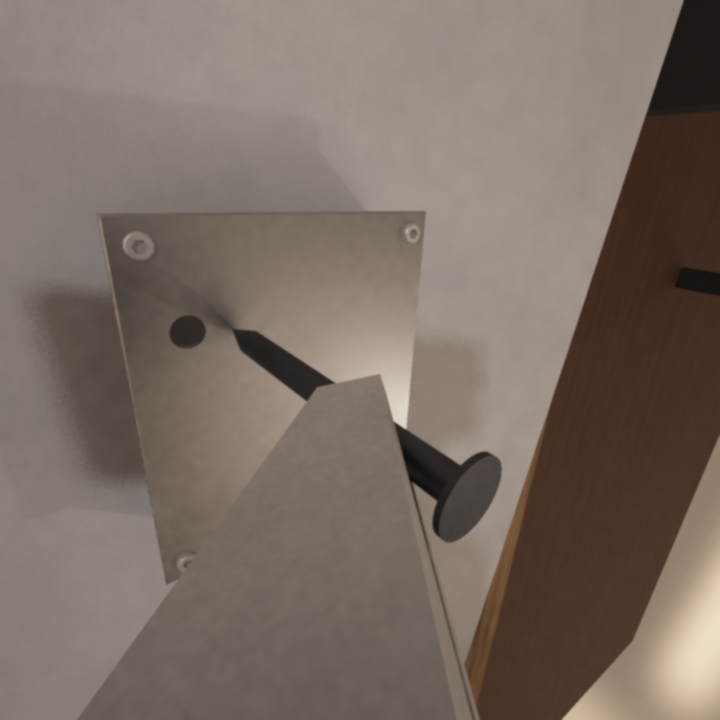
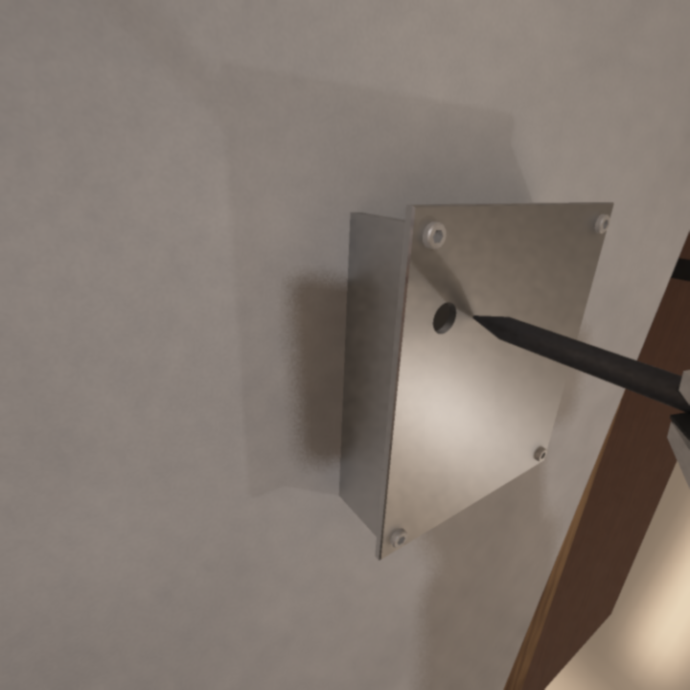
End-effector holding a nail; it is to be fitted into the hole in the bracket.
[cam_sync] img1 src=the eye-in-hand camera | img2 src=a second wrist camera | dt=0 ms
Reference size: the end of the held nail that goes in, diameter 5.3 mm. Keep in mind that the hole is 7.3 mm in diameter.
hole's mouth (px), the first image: [188, 332]
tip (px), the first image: [234, 330]
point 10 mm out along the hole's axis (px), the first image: [202, 347]
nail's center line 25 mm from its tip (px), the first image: [294, 373]
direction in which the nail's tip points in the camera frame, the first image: [-0.64, -0.35, 0.68]
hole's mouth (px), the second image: [444, 318]
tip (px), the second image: [473, 317]
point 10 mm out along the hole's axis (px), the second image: [482, 333]
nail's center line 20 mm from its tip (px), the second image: [559, 348]
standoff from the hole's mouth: 0.0002 m
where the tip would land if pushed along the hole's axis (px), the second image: [473, 316]
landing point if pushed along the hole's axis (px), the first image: [233, 330]
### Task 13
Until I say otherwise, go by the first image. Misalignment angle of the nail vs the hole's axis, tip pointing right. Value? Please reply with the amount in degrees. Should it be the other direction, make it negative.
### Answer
-5
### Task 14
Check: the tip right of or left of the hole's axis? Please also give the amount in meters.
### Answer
0.0095 m right
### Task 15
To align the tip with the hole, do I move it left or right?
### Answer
left
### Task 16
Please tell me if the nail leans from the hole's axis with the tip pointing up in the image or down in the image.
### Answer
up
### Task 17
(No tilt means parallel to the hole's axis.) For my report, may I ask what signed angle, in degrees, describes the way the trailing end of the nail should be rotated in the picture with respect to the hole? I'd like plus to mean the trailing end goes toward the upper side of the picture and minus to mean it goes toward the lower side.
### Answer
+2°
